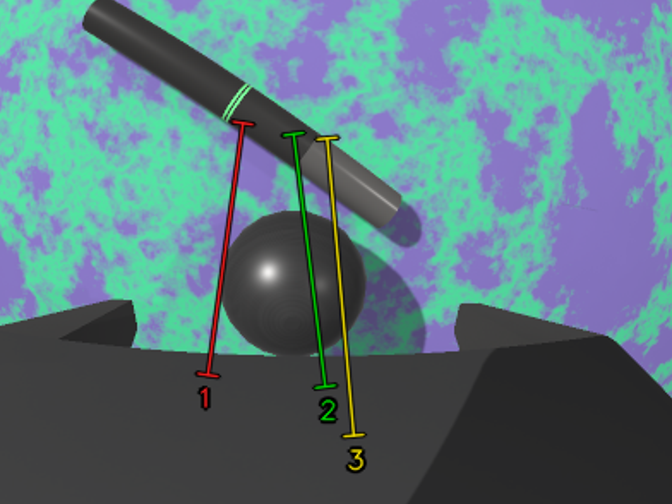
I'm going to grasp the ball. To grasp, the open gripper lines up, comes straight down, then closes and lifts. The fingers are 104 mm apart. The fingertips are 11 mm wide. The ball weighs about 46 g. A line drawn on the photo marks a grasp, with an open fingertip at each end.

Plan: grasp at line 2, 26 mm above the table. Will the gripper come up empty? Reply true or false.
false
